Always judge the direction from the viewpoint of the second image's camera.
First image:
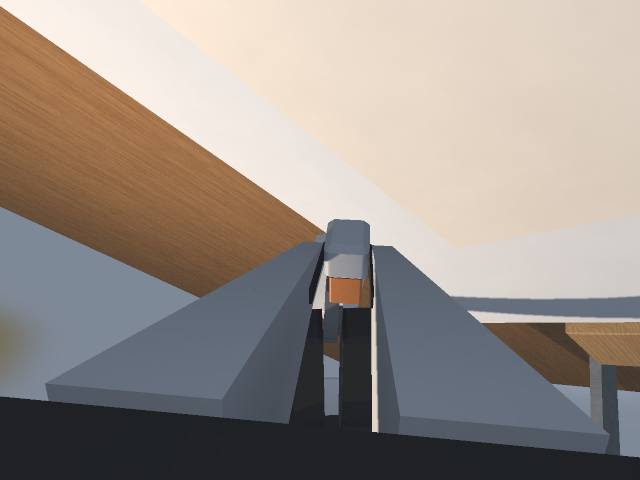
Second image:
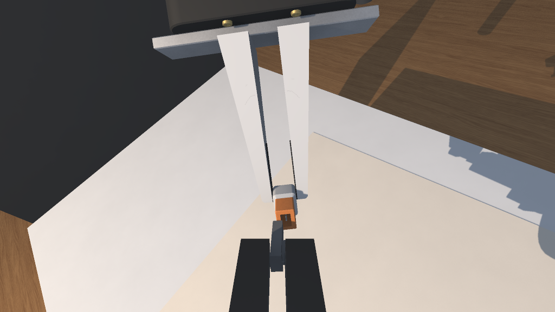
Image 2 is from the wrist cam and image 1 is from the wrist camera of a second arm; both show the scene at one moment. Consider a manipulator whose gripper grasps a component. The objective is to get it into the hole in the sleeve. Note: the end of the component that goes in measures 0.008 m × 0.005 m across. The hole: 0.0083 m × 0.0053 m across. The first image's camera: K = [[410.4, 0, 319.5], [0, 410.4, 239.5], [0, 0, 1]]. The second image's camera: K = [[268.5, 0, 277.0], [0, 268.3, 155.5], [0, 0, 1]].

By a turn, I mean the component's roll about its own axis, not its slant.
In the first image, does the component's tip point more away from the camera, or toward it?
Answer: Toward

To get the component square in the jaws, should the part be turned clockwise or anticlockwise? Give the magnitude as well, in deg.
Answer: Clockwise, 5°
